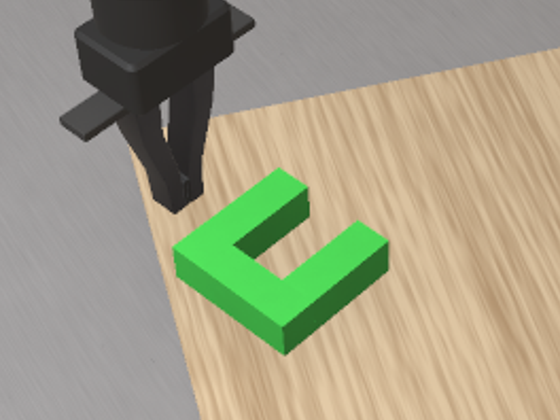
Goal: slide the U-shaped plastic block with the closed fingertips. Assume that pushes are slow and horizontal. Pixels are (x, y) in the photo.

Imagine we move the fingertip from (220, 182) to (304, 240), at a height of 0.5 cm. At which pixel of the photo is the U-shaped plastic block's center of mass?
(274, 264)

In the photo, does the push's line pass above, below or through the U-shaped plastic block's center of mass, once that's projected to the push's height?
Above it

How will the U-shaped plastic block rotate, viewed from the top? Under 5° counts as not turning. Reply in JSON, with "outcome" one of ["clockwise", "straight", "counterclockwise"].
{"outcome": "clockwise"}
